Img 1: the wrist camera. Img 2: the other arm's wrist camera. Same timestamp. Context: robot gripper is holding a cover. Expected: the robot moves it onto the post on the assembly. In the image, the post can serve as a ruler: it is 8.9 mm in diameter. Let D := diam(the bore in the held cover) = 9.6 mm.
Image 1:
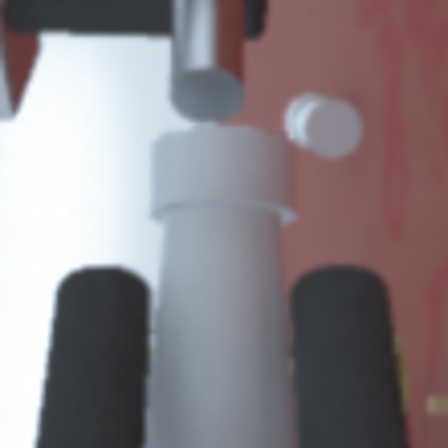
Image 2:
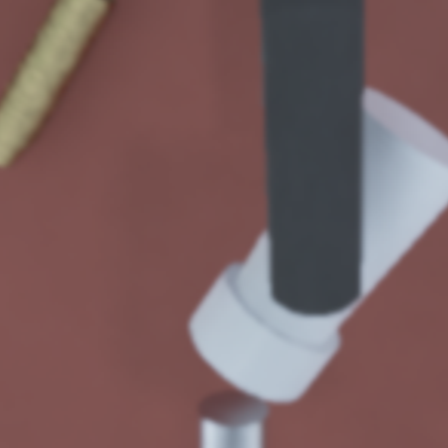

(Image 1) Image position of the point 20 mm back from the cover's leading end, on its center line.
(221, 325)

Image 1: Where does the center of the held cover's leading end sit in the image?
(222, 144)

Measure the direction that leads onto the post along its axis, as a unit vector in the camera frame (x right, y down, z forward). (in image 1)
[0.01, -0.59, 0.81]

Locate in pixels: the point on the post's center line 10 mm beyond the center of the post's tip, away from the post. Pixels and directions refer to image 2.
(233, 337)

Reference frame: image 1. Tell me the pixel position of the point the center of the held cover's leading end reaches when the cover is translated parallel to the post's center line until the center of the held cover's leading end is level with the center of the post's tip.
(222, 105)

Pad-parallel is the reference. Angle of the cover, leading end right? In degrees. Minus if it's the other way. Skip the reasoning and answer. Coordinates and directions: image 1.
0

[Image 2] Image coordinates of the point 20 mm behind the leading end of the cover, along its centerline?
(338, 230)

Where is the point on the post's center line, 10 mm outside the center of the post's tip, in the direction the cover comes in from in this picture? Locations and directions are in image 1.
(206, 156)

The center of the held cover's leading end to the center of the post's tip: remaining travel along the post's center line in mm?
6.5 mm

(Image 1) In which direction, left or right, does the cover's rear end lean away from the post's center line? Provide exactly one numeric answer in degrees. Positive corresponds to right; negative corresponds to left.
0

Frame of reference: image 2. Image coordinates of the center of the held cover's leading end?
(246, 355)

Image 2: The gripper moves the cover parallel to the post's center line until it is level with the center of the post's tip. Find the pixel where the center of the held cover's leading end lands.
(245, 401)

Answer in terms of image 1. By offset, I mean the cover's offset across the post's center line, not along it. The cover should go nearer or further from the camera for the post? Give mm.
Nearer, 1.4 mm.

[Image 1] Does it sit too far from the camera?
Yes.

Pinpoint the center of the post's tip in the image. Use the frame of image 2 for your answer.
(233, 408)

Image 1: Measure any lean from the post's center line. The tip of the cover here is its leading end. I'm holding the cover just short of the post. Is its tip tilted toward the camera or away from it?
Toward the camera.

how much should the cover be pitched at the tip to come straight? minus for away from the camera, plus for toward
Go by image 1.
-31°

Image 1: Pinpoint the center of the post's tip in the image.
(206, 96)
